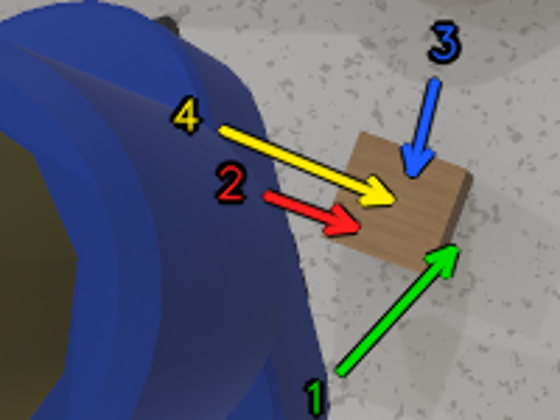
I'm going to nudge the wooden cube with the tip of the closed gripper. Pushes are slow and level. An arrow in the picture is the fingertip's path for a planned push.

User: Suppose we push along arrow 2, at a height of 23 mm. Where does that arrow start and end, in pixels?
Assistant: From (267, 196) to (353, 227)

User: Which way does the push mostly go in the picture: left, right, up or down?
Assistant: right

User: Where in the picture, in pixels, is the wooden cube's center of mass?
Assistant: (401, 205)

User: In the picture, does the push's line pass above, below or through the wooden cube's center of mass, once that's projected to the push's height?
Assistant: Below it

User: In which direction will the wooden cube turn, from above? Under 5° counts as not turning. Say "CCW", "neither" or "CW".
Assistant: CCW
